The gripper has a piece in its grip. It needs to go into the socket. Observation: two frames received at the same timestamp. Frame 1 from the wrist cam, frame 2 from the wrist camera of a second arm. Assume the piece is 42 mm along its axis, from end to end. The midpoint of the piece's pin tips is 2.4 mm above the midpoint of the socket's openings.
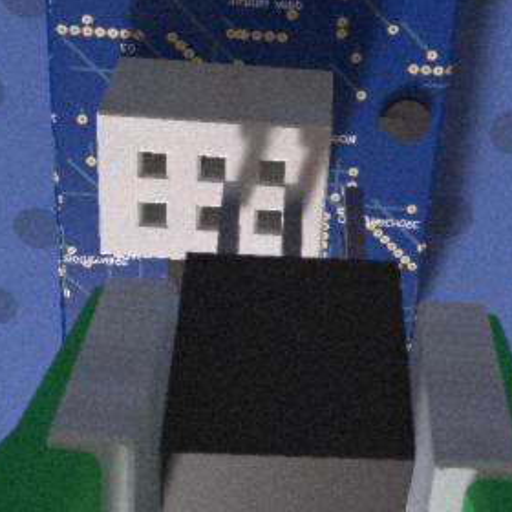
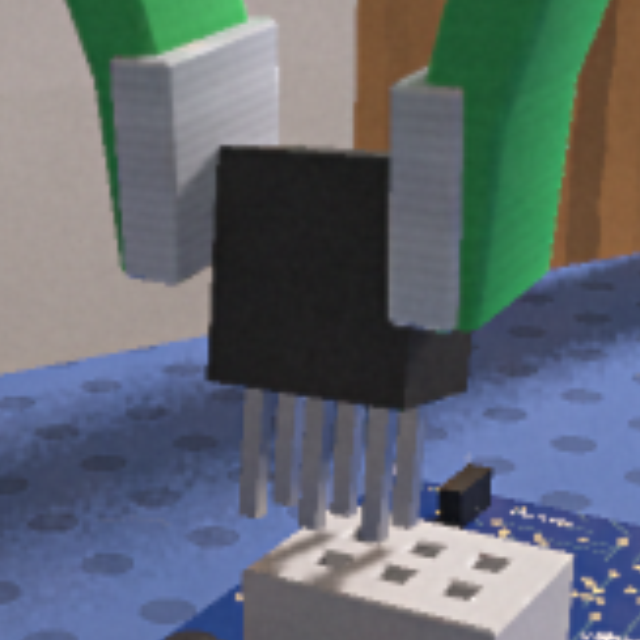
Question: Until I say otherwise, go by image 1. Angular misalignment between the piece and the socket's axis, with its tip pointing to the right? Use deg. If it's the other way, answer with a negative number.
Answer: -2
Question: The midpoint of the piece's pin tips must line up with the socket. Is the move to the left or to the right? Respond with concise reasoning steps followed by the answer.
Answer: Tip at (291, 212), socket at (212, 194)
Gap along the axis ≈ 2.4 mm
Pushed straight in, it lands at (292, 202)
Its miss has a component of 80.6 px to the right
Scale that way ≈ 7.34 px/mm
Offset = 80.6 / 7.34 = 11.0 mm
Answer: left
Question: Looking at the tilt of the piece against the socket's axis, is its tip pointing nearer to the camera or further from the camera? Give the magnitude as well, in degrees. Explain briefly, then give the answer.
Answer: If it were straight, the piece would be seen about 34° from end-on
It's seen about 44° from end-on
Its tail end leans 44 - 34 = 10° further from the camera, so its tip points nearer to the camera
Answer: nearer, 10°
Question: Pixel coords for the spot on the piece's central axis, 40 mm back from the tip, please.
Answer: (285, 482)
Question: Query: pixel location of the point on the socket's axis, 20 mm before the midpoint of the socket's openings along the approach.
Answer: (194, 286)
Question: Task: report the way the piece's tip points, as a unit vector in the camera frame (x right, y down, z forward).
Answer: [-0.01, -0.59, 0.81]
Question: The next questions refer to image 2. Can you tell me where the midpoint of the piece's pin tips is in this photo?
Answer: (327, 520)
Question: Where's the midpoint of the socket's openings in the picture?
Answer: (409, 560)
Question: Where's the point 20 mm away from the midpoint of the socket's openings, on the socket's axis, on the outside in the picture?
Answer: (415, 396)
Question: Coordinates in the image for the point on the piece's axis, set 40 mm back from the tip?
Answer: (351, 174)
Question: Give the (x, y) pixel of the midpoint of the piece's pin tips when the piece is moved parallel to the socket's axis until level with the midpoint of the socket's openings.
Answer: (327, 539)
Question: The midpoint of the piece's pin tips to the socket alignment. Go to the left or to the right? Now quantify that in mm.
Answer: right, 9.6 mm
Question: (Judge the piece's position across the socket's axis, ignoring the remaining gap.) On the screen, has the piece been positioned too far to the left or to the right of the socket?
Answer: It has been positioned too far to the left.
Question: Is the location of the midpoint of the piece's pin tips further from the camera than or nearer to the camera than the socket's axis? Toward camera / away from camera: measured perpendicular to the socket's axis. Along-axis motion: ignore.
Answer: further
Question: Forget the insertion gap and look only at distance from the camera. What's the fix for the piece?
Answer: Move it toward the camera.
